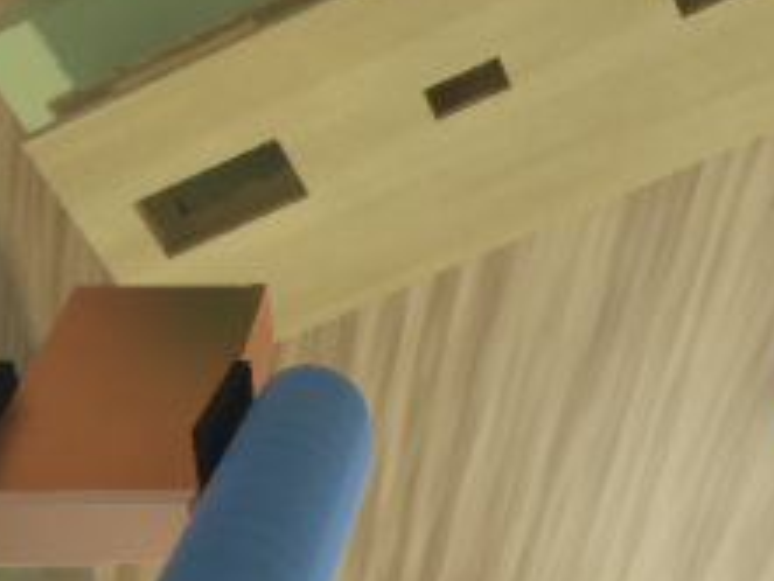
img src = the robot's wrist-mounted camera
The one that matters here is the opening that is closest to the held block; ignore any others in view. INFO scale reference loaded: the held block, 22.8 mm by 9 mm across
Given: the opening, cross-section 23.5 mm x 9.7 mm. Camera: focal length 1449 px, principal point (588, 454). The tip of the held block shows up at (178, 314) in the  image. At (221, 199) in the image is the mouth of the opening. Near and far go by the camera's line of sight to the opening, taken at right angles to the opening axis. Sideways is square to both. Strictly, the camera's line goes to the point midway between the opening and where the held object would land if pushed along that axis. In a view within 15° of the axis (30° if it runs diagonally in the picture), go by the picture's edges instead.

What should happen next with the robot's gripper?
Turn the held block 24° anticlockwise, as seen from its rear end. Then guide it straight in.
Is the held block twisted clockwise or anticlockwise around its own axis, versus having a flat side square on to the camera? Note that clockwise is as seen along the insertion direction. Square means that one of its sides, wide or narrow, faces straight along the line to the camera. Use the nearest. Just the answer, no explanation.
anticlockwise
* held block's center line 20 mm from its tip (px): (141, 400)
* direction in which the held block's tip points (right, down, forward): [-0.03, -0.56, 0.83]
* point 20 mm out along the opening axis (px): (198, 261)
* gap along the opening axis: 34.9 mm
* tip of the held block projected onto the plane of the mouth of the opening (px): (220, 199)
